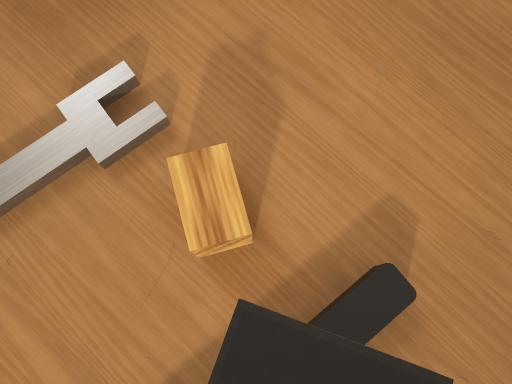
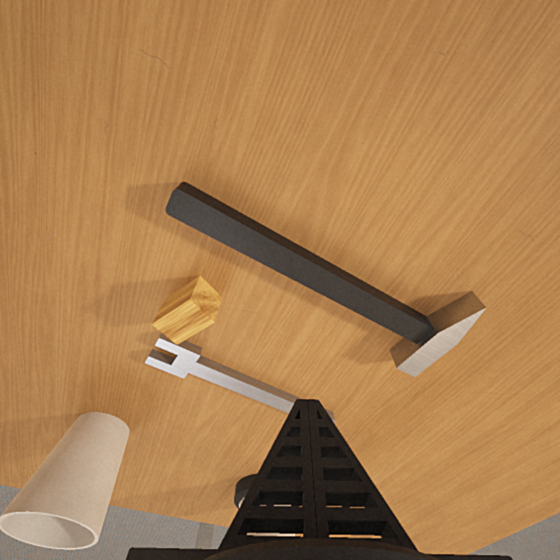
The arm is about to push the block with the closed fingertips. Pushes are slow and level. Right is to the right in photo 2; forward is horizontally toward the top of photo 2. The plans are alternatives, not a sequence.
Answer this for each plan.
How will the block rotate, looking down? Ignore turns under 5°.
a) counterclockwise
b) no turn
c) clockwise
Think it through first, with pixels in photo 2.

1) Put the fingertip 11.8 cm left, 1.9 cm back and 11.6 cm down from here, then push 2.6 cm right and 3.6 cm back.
Center of mass: (188, 309)
Path: (143, 284) to (184, 320)
Looking along the push, its line passes 1.7 cm right of the center of mass.
Pushing on the right turns it counterclockwise.
Answer: a

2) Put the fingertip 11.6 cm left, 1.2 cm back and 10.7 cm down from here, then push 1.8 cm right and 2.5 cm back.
Center of mass: (188, 309)
Path: (140, 282) to (171, 309)
Looking along the push, its line passes 1.1 cm right of the center of mass.
Pushing on the right turns it counterclockwise.
Answer: a

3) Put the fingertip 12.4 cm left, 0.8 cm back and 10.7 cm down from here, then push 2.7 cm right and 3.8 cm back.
Center of mass: (188, 309)
Path: (126, 279) to (174, 319)
Looking along the push, its line passes 1.6 cm right of the center of mass.
Pushing on the right turns it counterclockwise.
Answer: a

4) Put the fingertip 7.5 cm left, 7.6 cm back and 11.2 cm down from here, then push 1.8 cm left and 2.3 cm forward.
Center of mass: (188, 309)
Path: (207, 342) to (181, 322)
Looking along the push, its line passes 1.7 cm left of the center of mass.
Pushing on the left turns it clockwise.
Answer: c

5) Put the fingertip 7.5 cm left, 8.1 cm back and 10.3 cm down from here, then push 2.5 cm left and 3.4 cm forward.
Center of mass: (188, 309)
Path: (206, 354) to (169, 323)
Looking along the push, its line passes 1.8 cm left of the center of mass.
Pushing on the left turns it clockwise.
Answer: c

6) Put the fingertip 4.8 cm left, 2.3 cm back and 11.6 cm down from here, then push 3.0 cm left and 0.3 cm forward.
Center of mass: (188, 309)
Path: (234, 289) to (196, 285)
Looking along the push, its line passes 1.8 cm right of the center of mass.
Pushing on the right turns it counterclockwise.
Answer: a
